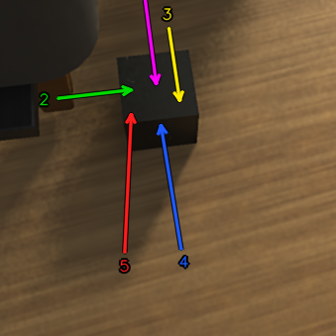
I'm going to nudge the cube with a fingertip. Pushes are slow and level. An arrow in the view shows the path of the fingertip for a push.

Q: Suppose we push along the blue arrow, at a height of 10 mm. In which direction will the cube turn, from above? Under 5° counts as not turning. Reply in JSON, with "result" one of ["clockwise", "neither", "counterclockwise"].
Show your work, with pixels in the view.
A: The push goes from [181, 248] to [160, 125].
In the view, it goes mostly up.
The center of mass is at [158, 102].
The push's line passes through the center of mass.
Pushing up, through the center of mass, slides it with almost no turn.
Answer: {"result": "neither"}
